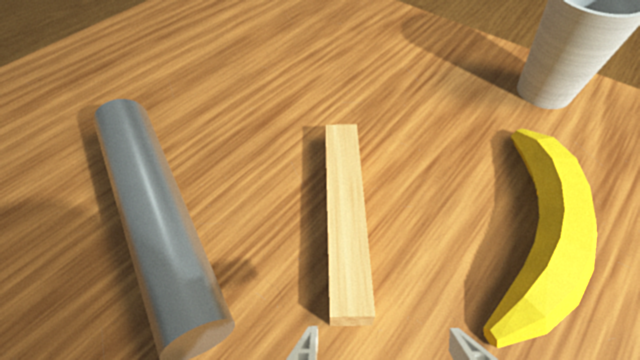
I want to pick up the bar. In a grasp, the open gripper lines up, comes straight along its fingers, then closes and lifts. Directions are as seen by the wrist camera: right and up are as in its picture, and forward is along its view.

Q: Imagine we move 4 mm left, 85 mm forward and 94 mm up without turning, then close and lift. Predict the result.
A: The fingers miss it, and close on air.
